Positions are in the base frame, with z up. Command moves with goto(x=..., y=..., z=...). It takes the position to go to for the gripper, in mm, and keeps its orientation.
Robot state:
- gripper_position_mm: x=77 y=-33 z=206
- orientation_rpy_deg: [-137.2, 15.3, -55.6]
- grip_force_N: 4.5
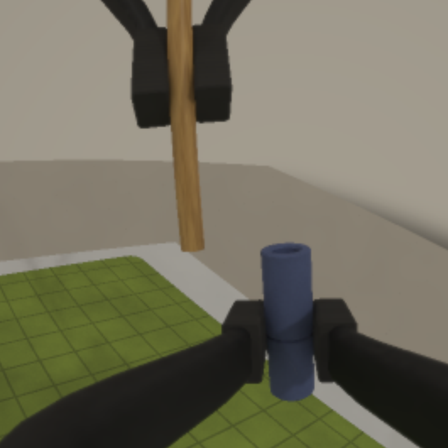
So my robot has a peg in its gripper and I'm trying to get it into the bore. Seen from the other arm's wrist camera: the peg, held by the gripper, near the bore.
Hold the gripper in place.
goto(x=77, y=-33, z=206)
